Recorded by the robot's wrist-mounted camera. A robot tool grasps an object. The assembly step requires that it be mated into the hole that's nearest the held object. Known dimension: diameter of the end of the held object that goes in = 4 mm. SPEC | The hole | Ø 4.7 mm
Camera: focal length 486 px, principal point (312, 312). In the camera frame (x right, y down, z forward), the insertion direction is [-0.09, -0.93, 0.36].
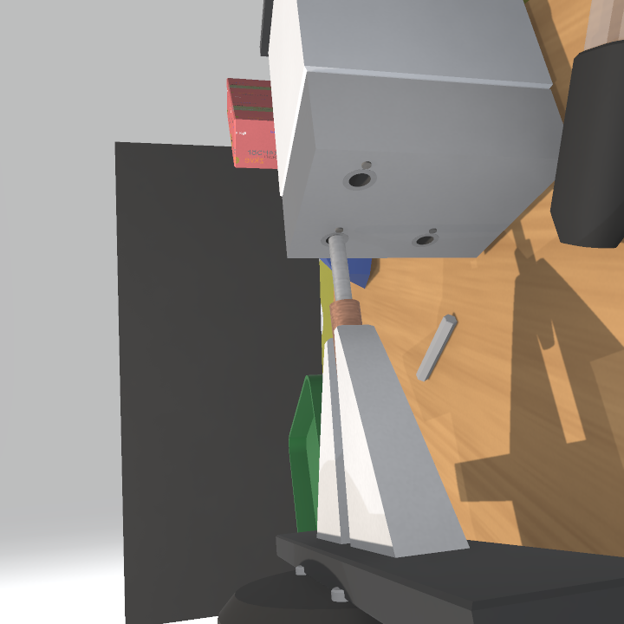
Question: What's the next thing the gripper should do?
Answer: Move the object 4.8 mm further from the camera. Then push it straight in.
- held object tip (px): (336, 237)
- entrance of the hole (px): (334, 239)
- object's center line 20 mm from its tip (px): (345, 312)
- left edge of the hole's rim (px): (325, 241)
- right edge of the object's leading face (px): (341, 236)
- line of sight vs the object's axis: 61.5°
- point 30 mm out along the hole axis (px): (348, 351)
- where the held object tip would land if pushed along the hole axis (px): (335, 230)
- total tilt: 1.0°
